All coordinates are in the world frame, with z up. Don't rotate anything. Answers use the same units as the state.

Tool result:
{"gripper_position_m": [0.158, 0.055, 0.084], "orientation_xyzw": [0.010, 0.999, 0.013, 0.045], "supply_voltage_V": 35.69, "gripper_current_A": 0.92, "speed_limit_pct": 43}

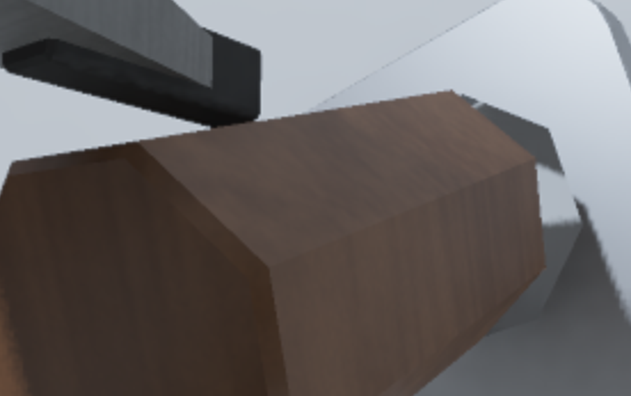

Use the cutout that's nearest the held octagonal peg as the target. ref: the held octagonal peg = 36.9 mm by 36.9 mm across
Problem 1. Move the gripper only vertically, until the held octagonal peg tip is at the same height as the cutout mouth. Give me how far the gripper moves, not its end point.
[0.000, 0.000, -0.011]
